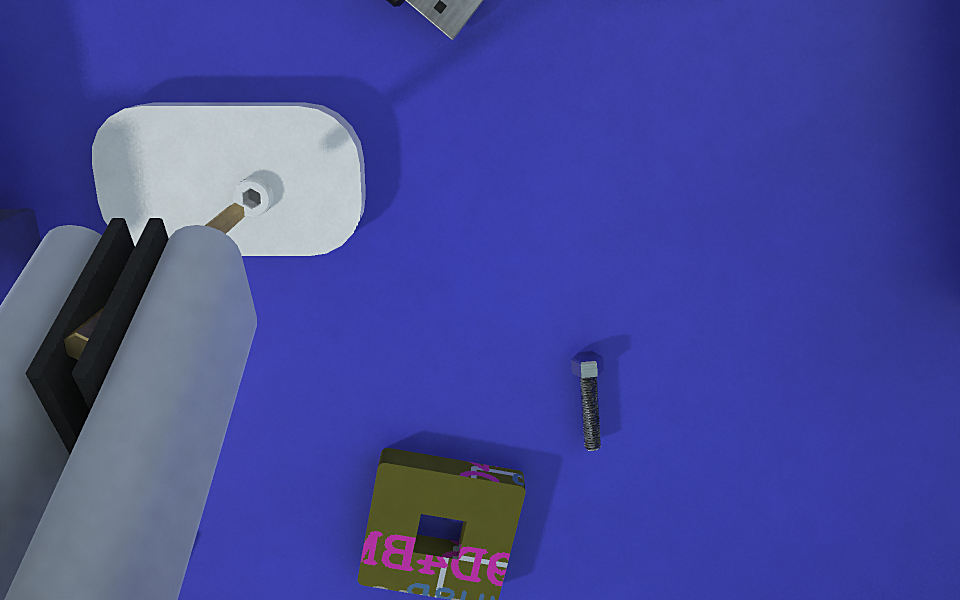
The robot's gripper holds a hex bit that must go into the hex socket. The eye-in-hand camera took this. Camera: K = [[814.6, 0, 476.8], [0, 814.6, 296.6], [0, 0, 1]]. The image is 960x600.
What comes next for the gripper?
It's lined up and straight, so push it straight in.
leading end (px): (236, 211)
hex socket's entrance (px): (251, 198)
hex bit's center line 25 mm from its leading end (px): (193, 248)
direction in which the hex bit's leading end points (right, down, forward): [0.00, -0.34, 0.94]
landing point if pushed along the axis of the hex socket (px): (251, 198)
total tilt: 0°
